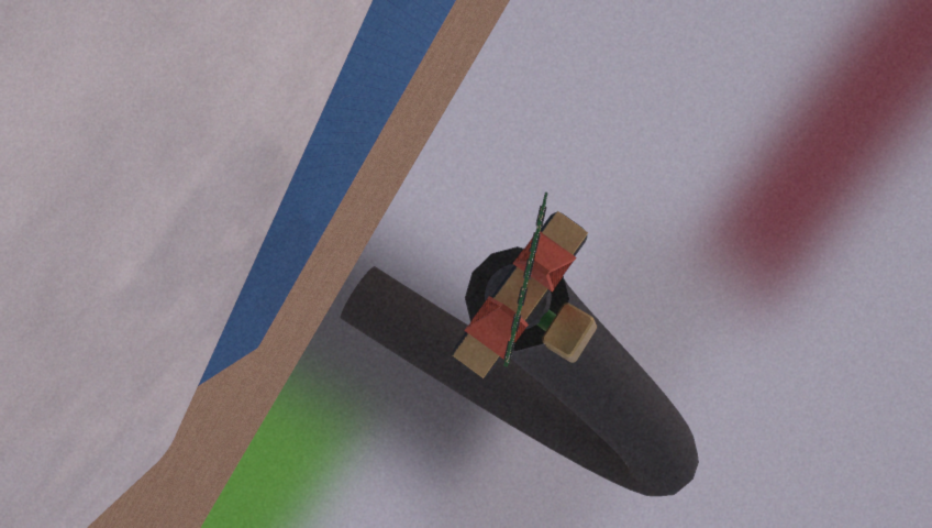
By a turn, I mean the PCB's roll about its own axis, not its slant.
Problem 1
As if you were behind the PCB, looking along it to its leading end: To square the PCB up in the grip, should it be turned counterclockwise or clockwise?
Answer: Counterclockwise
